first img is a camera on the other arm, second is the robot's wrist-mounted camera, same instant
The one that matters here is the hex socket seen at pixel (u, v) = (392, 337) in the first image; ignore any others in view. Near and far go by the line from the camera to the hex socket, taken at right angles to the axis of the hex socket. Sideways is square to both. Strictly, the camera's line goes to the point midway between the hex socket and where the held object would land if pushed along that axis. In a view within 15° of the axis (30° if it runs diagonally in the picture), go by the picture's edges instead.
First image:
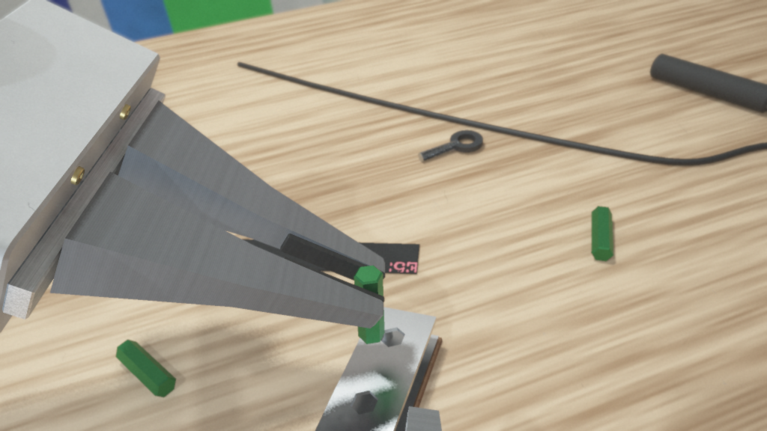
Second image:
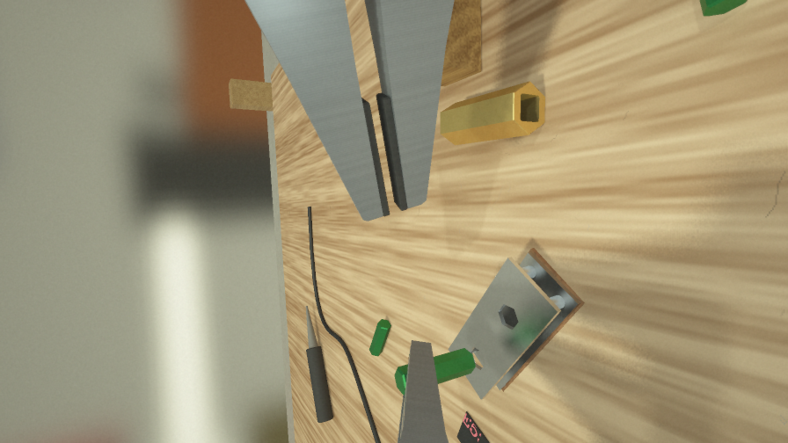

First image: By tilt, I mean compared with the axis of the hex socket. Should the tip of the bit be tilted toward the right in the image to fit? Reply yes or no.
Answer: yes
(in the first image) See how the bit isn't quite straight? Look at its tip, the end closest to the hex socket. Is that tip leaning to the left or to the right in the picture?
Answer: Left
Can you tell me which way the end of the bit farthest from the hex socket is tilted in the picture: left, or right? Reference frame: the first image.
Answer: Right
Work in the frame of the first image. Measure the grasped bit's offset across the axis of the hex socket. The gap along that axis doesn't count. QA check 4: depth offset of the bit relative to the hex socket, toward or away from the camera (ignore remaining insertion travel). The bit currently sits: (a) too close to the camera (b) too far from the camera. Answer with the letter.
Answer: a
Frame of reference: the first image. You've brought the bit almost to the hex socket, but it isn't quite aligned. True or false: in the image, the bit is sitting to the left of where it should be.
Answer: True
